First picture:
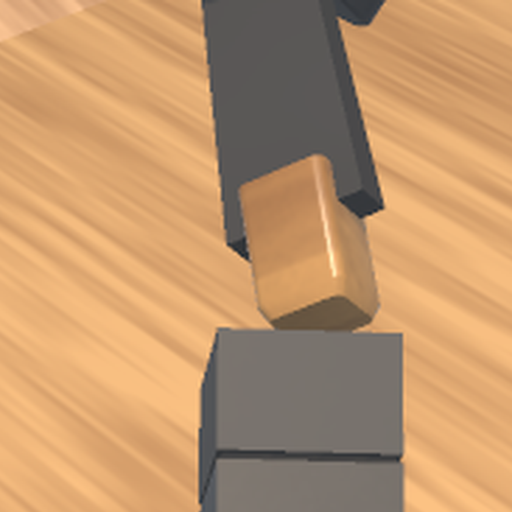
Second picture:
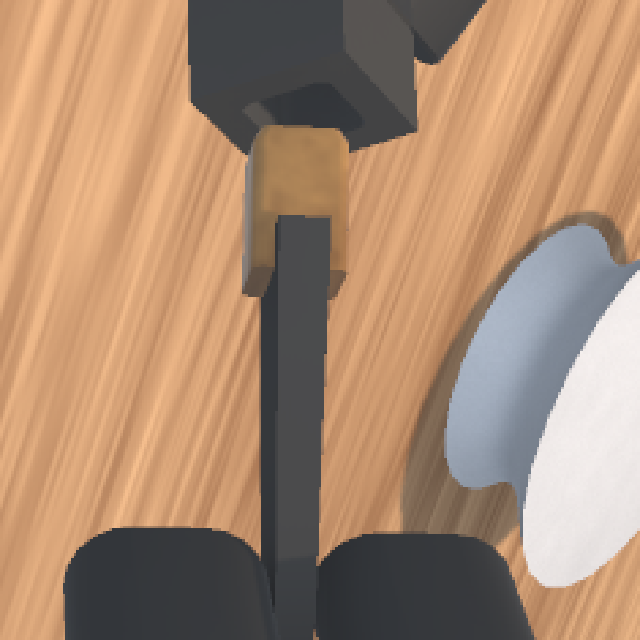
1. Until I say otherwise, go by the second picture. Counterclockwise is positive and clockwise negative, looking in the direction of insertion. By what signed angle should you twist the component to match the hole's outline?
+34°
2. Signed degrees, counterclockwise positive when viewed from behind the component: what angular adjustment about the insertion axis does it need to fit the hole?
+34
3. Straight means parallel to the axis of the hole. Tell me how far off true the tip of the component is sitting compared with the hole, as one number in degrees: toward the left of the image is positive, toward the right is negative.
-3°
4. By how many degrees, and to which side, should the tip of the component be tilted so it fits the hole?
3° to the left
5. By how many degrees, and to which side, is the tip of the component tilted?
3° to the right
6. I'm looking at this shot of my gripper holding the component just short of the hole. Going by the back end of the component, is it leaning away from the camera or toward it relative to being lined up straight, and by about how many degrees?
Away from the camera, 10°
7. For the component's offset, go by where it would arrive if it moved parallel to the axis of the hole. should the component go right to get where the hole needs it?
yes
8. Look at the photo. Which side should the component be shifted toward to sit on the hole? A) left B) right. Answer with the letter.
B
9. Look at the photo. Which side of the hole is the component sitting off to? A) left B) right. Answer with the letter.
A
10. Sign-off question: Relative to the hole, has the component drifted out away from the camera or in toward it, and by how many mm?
In toward the camera, 1.5 mm
